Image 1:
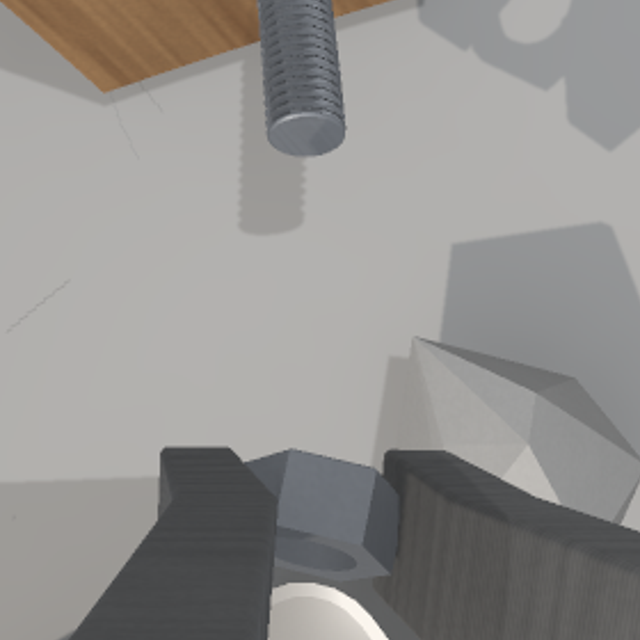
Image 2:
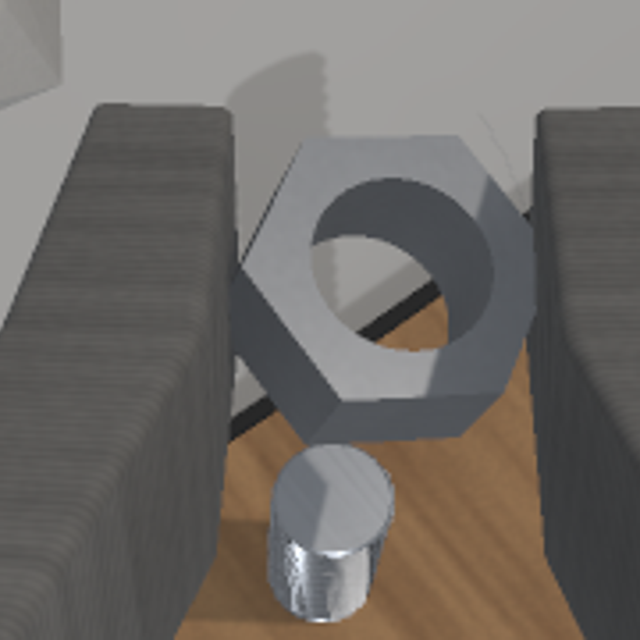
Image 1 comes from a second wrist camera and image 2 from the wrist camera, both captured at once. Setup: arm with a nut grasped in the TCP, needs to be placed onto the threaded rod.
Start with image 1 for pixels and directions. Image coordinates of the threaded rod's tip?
(306, 137)

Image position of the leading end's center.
(324, 480)

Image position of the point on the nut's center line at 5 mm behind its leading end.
(315, 523)

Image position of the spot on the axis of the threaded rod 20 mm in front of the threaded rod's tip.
(316, 281)

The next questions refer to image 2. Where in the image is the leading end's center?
(362, 317)

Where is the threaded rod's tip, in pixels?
(333, 498)

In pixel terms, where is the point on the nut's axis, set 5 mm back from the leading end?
(386, 286)

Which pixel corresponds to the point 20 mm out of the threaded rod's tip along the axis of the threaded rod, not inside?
(344, 430)

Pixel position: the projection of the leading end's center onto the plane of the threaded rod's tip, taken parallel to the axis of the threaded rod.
(333, 495)

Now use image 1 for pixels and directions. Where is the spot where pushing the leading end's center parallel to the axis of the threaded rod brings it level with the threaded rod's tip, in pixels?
(306, 138)

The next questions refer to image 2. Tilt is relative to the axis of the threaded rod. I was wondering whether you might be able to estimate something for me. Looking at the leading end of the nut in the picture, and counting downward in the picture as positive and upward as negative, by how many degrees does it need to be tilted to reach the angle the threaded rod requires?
-3°

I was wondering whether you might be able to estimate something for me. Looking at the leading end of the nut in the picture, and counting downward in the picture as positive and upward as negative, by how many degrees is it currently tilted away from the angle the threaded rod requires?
+3°

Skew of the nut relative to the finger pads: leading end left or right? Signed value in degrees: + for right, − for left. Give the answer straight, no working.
-16

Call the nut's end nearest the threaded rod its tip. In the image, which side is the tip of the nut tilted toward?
Left

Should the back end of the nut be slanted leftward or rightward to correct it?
It should be slanted leftward.
